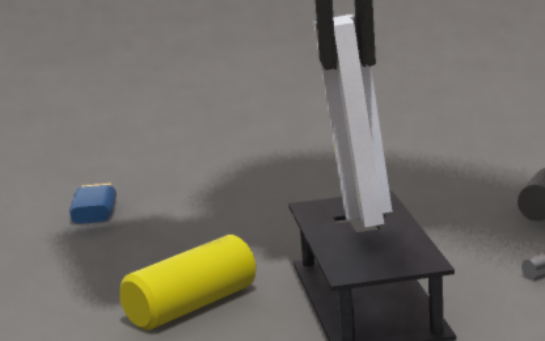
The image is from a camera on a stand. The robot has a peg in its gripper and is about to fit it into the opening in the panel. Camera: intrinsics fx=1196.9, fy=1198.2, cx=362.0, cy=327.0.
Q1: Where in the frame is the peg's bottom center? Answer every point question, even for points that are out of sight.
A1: (371, 218)

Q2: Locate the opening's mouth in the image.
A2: (363, 222)

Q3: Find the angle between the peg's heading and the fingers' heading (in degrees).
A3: 6°

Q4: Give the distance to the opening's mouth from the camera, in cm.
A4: 45.9 cm

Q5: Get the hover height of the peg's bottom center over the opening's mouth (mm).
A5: 5.6 mm

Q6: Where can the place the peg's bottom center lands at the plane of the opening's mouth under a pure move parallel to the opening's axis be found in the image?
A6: (371, 232)

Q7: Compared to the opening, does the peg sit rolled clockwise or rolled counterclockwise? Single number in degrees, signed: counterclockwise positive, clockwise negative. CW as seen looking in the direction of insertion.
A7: -4

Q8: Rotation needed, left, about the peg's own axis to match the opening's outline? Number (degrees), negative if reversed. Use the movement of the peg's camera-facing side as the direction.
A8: -4

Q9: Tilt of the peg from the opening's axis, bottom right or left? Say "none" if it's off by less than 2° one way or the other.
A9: right

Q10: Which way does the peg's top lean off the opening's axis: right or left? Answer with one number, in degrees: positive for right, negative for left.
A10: -5

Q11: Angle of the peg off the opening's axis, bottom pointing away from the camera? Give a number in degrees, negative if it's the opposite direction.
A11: -1

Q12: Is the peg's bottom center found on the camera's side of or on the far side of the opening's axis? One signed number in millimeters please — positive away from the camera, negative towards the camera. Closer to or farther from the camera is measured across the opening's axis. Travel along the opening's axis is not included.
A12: -12.2

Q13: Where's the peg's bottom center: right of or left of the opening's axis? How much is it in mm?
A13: right, 3.1 mm

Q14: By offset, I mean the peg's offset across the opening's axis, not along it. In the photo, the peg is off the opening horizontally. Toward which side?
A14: The right side
